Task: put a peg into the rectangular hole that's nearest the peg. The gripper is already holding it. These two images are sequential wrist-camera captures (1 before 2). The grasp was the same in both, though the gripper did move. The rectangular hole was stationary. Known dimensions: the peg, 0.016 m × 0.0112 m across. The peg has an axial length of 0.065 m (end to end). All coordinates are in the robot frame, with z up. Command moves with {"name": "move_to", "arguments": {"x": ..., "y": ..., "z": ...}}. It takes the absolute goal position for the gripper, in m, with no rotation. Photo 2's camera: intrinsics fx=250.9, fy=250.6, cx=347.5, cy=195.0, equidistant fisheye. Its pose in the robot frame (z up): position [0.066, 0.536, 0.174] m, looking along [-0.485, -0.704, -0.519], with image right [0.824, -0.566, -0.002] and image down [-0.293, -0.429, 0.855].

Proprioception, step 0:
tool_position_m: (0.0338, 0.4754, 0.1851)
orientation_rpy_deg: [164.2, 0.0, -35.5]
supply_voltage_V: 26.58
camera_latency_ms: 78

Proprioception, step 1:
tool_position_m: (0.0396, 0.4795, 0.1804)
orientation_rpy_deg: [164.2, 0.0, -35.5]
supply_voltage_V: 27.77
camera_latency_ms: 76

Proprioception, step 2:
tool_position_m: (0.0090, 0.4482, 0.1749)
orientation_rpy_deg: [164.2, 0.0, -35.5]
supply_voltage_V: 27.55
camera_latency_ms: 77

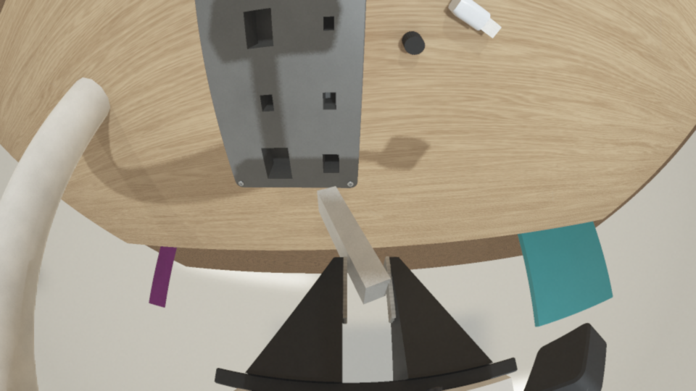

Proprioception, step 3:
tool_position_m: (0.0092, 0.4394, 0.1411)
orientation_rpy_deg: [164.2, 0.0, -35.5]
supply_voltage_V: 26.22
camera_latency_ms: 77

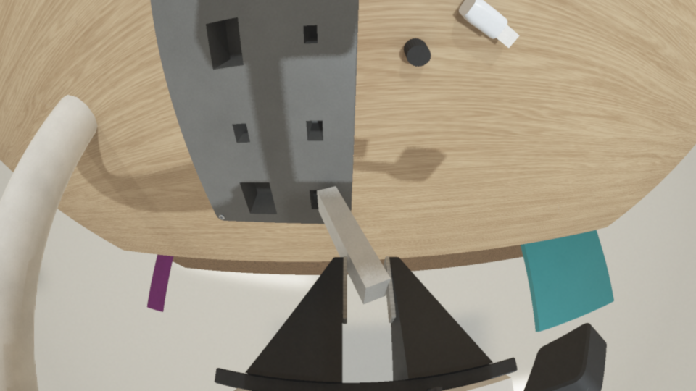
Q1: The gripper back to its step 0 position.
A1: {"name": "move_to", "arguments": {"x": 0.0338, "y": 0.4754, "z": 0.1851}}
